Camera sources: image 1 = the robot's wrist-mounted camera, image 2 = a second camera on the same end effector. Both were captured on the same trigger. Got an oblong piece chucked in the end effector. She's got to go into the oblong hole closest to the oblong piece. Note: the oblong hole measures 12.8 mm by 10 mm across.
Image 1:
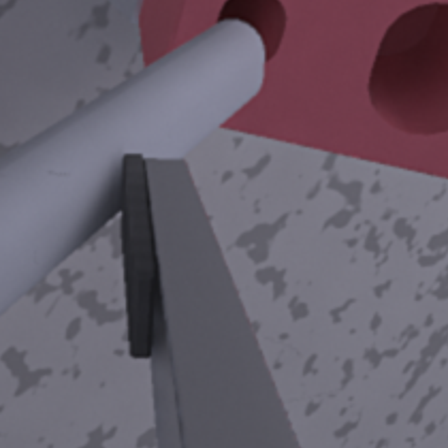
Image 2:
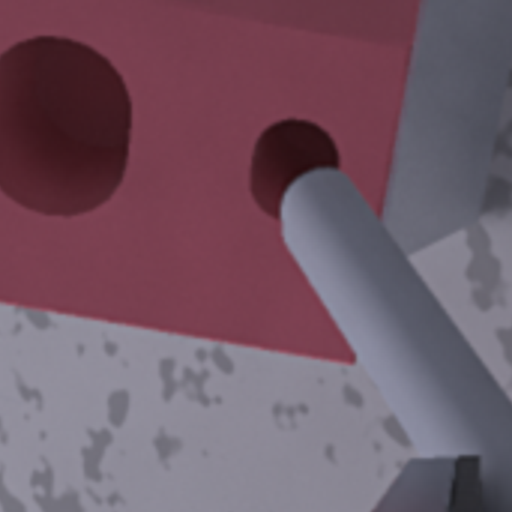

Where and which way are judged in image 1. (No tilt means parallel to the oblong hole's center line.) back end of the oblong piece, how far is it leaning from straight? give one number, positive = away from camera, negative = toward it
-22°
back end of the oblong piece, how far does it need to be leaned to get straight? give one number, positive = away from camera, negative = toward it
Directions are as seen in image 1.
+22°
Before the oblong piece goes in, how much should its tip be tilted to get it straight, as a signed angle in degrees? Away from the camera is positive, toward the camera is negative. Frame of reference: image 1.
-22°
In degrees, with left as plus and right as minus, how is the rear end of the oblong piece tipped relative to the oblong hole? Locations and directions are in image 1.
+20°
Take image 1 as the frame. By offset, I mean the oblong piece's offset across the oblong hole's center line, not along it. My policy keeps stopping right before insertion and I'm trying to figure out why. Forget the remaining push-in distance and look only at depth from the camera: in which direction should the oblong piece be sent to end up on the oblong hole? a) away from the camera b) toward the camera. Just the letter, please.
a
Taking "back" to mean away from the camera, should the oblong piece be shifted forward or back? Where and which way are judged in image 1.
back
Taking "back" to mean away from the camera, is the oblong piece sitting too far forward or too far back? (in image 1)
too far forward
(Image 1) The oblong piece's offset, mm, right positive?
-3.5 mm
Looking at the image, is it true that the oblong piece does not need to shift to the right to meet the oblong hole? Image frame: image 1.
No
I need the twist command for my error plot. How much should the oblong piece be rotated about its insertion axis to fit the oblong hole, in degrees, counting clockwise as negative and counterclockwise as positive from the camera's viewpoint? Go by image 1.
-13°
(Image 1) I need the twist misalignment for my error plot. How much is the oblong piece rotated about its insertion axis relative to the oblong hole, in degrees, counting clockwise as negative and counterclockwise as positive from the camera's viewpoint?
13°
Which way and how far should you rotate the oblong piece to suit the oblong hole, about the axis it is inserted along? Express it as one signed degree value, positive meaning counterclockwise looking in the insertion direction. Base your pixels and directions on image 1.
-13°
